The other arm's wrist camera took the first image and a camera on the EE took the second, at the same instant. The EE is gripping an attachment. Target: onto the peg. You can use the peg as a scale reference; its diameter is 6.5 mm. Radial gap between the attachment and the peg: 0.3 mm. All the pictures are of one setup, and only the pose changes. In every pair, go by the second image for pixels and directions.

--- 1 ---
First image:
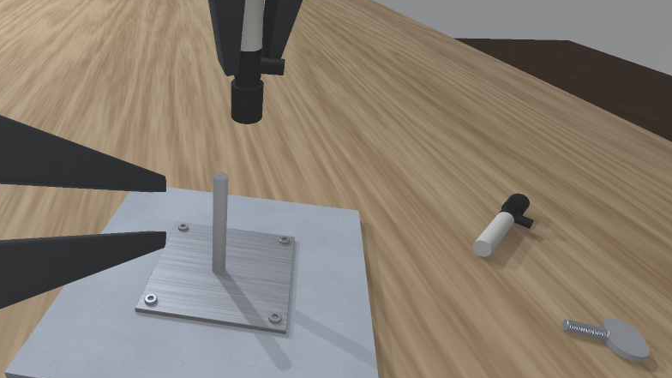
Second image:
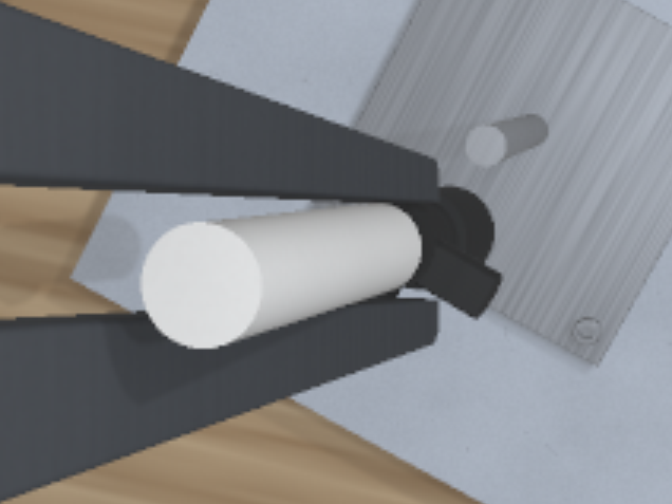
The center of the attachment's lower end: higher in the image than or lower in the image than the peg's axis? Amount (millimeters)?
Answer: Lower, 10.2 mm

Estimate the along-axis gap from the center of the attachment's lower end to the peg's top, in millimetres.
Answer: 26.4 mm

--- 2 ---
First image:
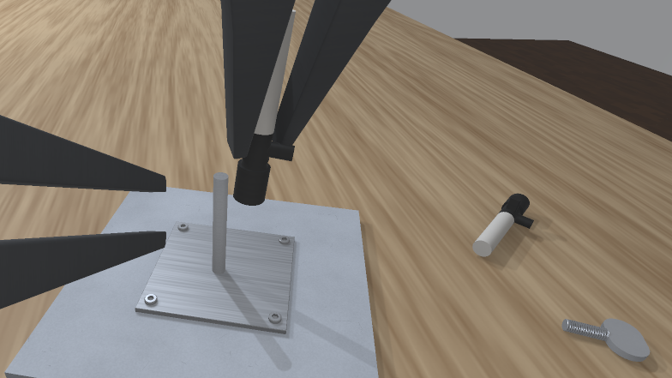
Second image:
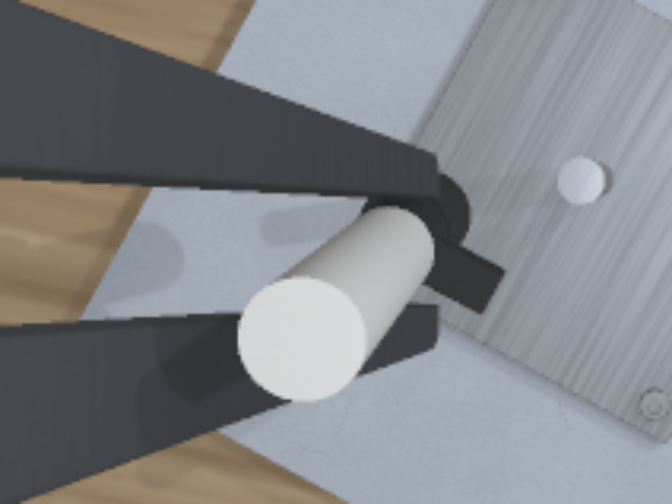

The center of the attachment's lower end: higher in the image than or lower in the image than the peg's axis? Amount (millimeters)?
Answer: Lower, 4.6 mm

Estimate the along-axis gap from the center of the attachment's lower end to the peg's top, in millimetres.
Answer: 1.3 mm

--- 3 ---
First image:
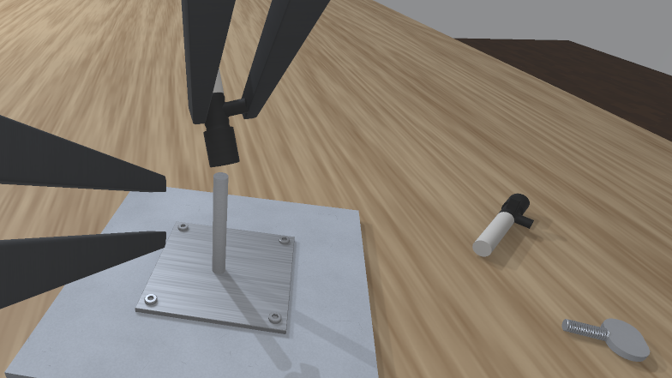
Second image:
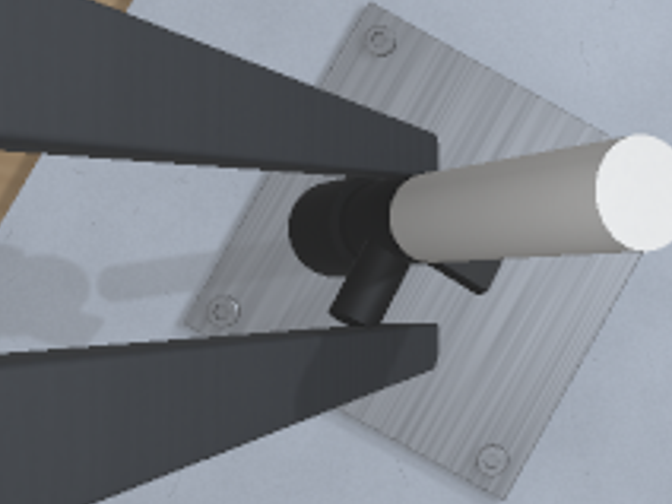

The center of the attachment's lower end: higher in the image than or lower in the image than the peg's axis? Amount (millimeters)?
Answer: 0.0 mm

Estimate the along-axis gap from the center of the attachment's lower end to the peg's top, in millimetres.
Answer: 8.1 mm

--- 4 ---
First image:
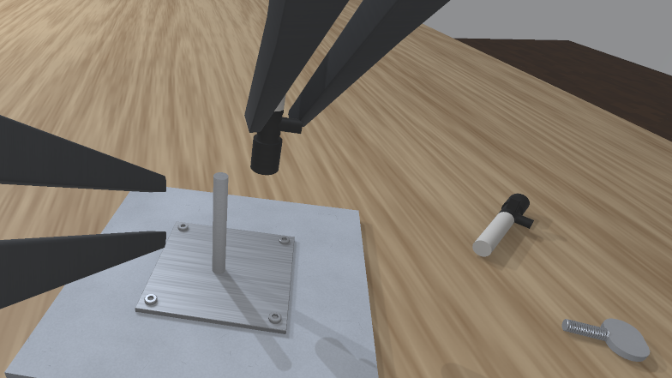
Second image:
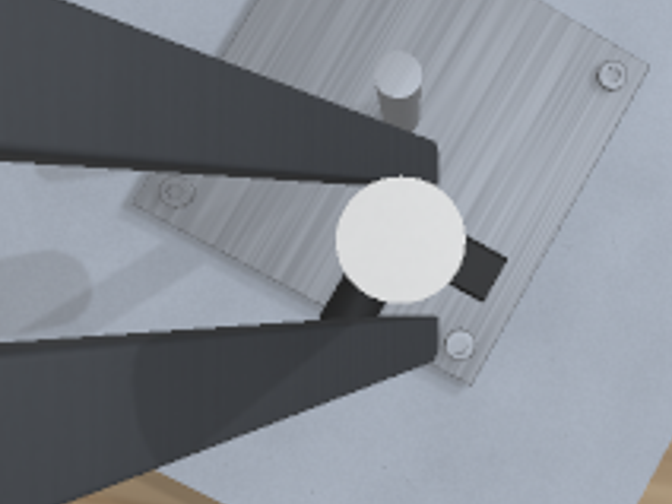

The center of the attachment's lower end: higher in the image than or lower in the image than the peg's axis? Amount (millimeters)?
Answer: Lower, 20.4 mm

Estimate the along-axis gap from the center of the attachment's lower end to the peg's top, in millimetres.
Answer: 0.4 mm

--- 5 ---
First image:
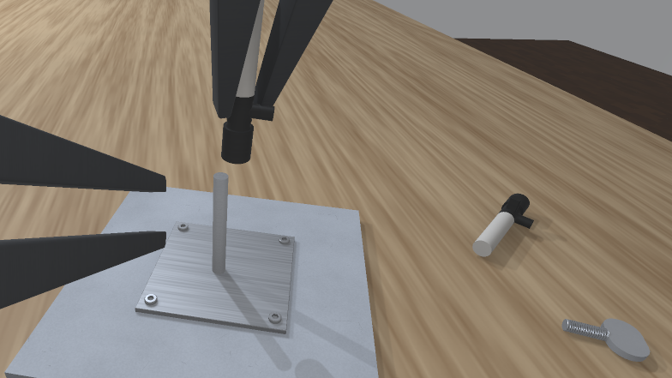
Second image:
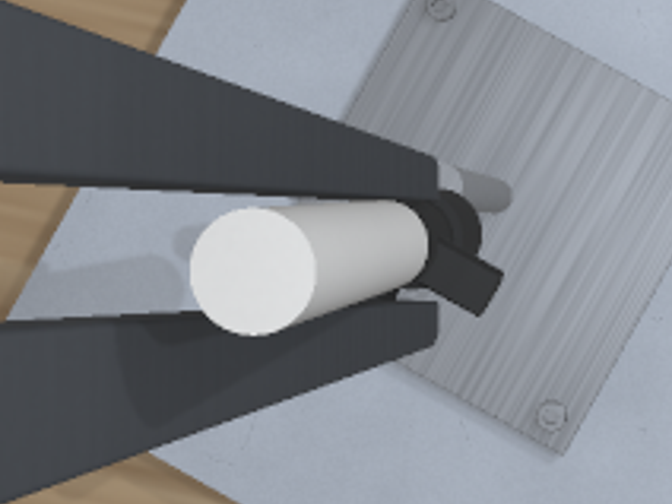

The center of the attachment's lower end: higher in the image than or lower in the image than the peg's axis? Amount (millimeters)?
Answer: Lower, 6.9 mm

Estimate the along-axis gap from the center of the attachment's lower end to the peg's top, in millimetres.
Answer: 7.6 mm
